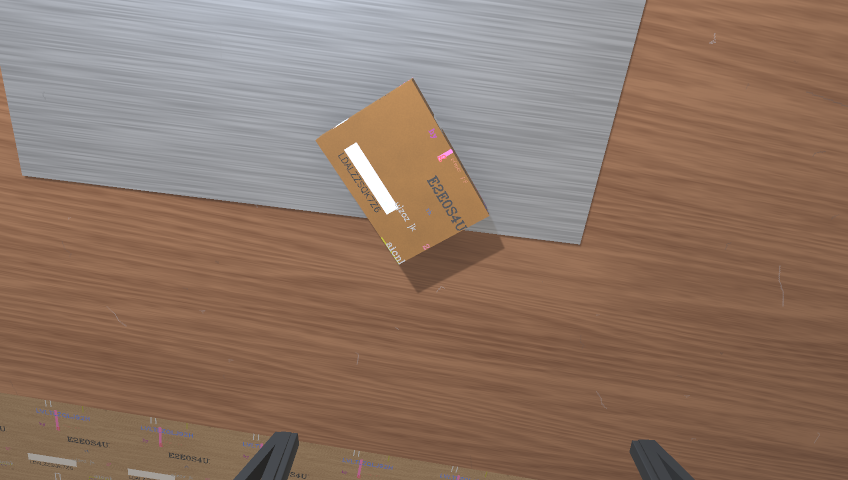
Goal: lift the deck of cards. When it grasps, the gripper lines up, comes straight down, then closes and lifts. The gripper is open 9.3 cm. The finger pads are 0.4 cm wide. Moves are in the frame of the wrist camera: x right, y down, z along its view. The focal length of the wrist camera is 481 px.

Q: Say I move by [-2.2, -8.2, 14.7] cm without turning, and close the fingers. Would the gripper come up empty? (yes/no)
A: no

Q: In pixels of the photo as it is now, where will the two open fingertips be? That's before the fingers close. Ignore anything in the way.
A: [327, 195] and [485, 197]

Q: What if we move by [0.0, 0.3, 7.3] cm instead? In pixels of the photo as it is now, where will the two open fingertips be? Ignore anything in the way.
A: [342, 374] and [557, 379]

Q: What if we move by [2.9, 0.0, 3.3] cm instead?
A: [405, 399] and [672, 405]
